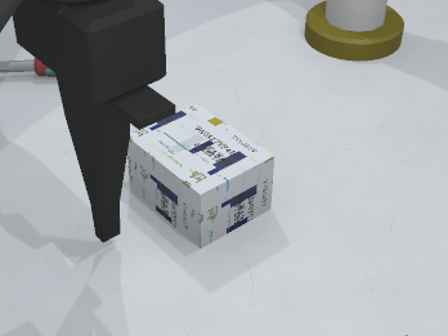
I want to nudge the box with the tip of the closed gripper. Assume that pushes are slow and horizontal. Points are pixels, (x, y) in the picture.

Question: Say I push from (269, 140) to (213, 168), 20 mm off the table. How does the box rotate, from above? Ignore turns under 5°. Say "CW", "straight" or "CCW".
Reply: straight
